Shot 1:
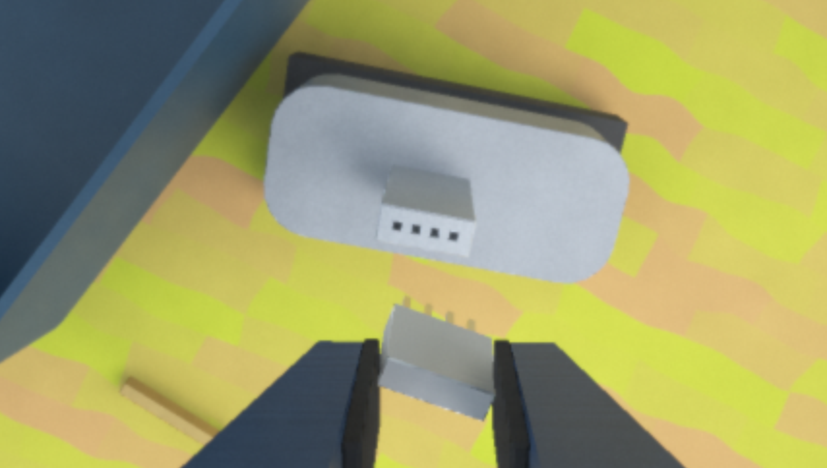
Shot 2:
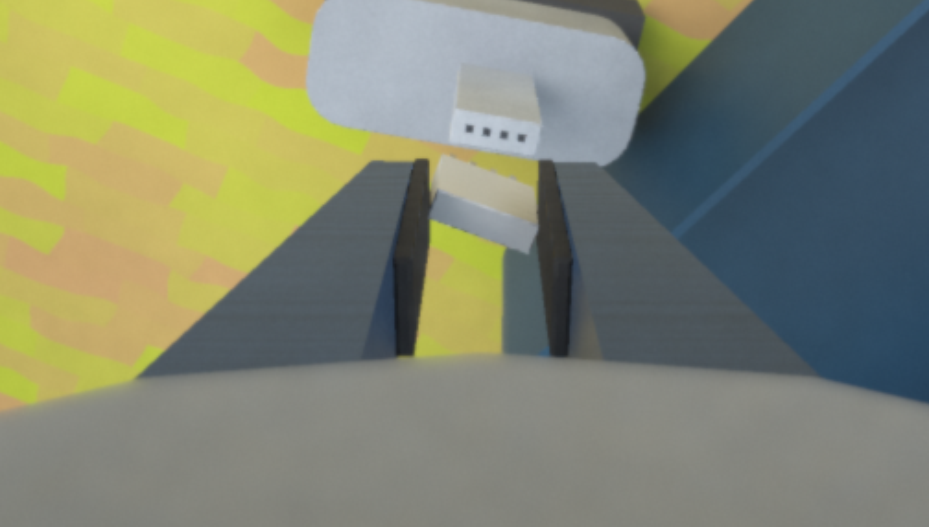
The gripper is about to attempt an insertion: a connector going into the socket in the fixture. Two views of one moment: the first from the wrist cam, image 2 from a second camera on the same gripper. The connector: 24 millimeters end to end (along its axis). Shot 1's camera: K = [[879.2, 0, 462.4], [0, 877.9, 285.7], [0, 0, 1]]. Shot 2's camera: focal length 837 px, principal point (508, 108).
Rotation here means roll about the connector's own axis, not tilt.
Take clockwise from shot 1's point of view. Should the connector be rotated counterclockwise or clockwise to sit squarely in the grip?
counterclockwise
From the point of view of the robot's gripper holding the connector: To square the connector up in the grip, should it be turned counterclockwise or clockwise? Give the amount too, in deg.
21° counterclockwise
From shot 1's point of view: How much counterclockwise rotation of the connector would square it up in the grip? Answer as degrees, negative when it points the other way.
21
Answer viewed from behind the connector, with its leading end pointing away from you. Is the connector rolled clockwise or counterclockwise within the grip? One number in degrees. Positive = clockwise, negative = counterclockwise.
21
